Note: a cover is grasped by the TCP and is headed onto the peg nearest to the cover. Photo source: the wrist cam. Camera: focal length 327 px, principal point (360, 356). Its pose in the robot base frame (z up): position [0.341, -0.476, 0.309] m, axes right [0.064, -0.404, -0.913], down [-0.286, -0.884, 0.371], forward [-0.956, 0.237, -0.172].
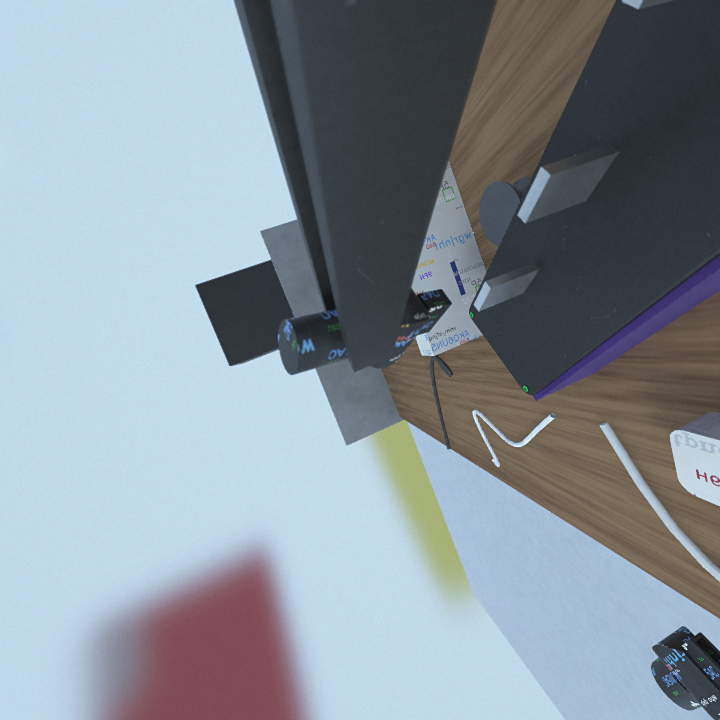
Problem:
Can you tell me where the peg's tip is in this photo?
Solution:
(481, 297)

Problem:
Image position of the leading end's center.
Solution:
(435, 311)

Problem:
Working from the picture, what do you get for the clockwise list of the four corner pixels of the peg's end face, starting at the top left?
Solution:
(485, 281), (490, 288), (478, 311), (473, 304)

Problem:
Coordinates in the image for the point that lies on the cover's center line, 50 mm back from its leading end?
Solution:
(348, 333)

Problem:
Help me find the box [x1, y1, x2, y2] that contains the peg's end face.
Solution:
[473, 281, 490, 311]

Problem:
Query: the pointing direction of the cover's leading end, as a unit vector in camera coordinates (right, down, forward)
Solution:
[0.84, -0.25, 0.48]

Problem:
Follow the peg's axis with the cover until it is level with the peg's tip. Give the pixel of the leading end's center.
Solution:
(475, 295)

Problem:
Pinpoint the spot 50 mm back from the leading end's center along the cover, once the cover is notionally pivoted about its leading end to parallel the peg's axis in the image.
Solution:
(341, 348)

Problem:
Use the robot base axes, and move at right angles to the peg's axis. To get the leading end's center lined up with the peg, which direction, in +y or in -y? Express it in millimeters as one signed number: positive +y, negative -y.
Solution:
-3.2

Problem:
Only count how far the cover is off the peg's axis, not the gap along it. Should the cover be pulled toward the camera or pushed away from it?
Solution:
pulled

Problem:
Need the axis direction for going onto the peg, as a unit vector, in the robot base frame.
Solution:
[0.00, 0.00, -1.00]

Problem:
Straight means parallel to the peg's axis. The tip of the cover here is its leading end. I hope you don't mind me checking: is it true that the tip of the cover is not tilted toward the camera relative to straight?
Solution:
Yes

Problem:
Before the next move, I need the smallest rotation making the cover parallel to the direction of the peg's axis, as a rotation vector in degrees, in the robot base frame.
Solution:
[0, -20, 0]

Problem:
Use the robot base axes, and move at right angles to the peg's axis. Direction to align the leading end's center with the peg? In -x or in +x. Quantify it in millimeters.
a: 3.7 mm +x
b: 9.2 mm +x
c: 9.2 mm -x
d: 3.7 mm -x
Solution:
a

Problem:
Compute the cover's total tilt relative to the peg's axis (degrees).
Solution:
20°
